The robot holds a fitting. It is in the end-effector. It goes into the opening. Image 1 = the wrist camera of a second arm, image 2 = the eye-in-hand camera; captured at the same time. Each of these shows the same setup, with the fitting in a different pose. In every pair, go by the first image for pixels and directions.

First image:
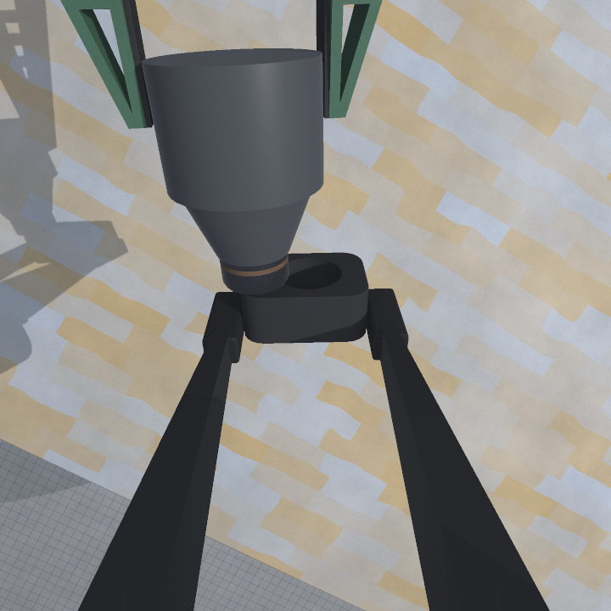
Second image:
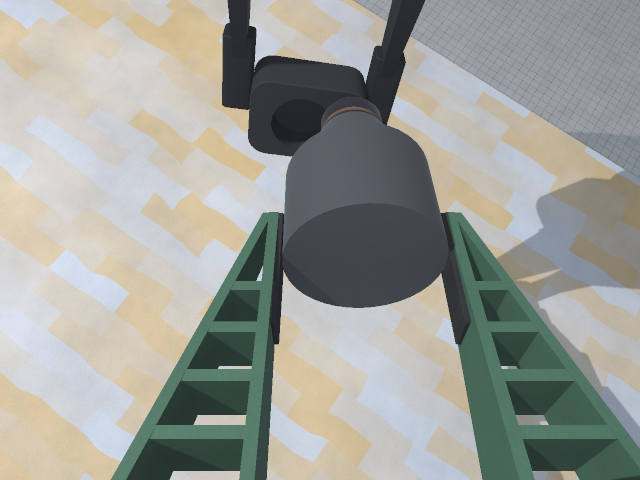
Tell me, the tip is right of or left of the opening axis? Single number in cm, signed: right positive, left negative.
-1.62
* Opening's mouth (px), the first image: [309, 272]
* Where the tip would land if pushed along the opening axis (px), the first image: [256, 281]
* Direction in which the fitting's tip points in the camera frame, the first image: [0.03, 0.84, 0.54]

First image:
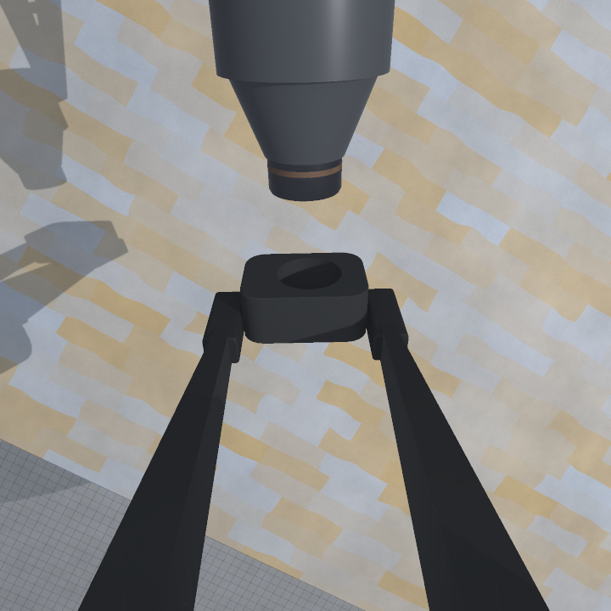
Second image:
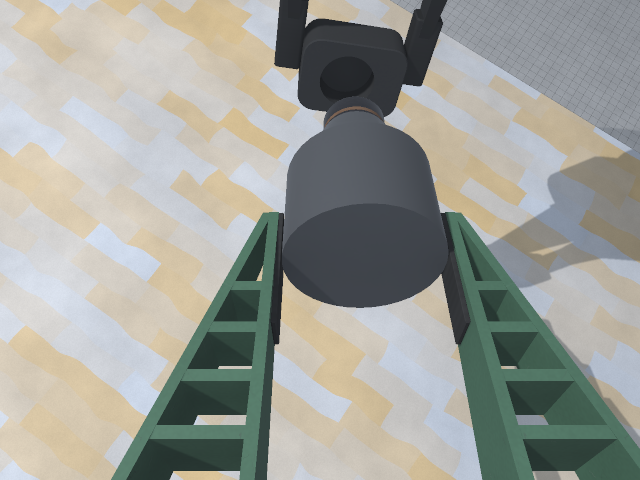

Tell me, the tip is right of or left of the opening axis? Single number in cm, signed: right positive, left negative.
-0.08
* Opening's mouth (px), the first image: [309, 272]
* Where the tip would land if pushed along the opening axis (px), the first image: [306, 276]
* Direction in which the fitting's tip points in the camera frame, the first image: [0.02, 0.84, 0.54]

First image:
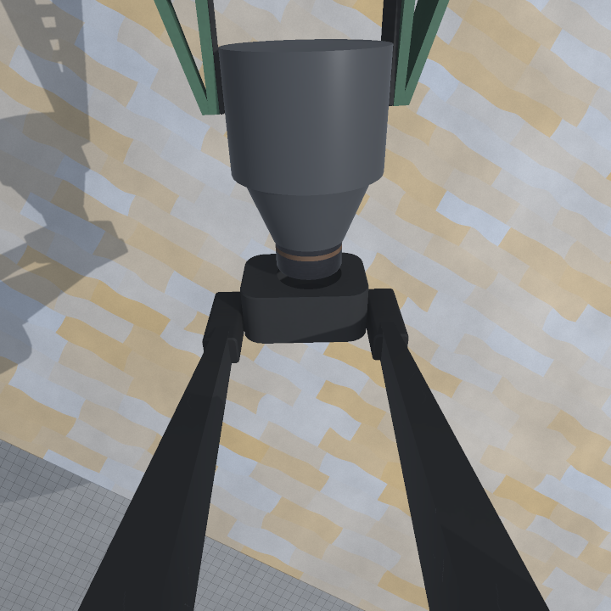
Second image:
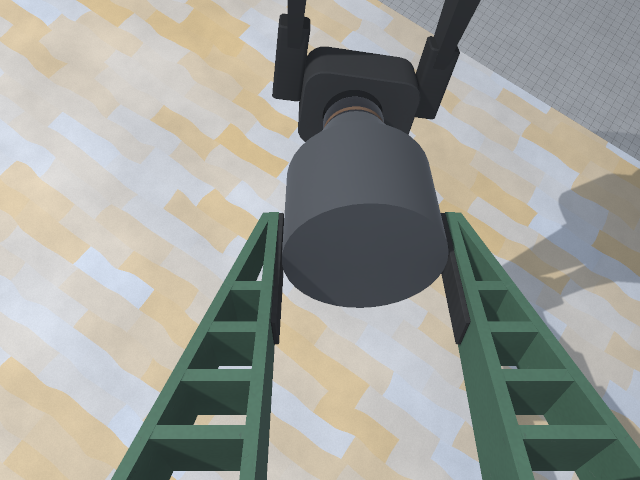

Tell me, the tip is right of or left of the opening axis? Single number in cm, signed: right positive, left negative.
0.00
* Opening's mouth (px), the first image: [309, 272]
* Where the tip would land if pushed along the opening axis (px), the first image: [309, 272]
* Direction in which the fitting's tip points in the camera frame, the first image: [0.02, 0.84, 0.54]

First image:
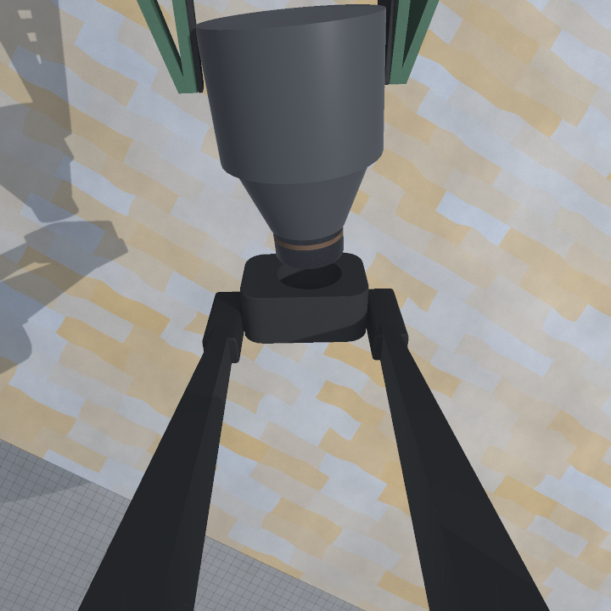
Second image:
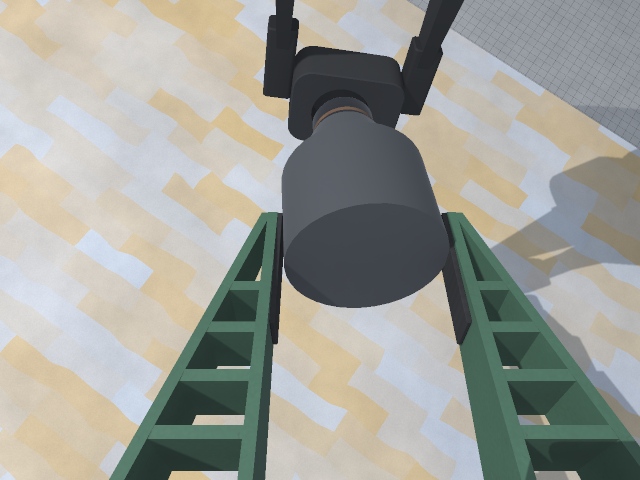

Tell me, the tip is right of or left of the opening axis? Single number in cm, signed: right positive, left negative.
0.03
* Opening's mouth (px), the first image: [309, 272]
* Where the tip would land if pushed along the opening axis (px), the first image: [310, 279]
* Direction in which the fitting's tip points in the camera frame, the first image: [0.08, 0.80, 0.59]

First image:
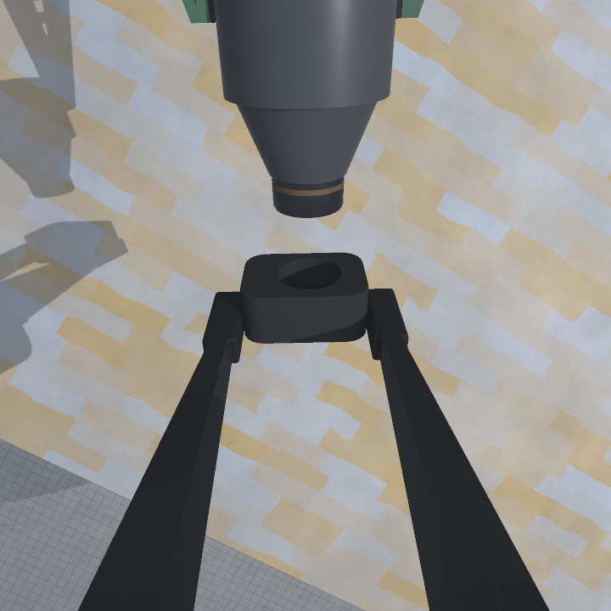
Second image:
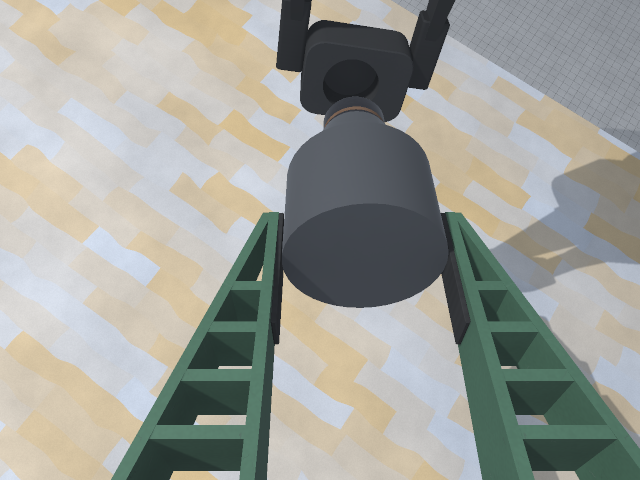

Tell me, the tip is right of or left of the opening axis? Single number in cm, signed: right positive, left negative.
0.00
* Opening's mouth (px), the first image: [309, 272]
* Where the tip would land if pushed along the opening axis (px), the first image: [309, 272]
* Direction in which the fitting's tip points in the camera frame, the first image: [0.02, 0.84, 0.54]
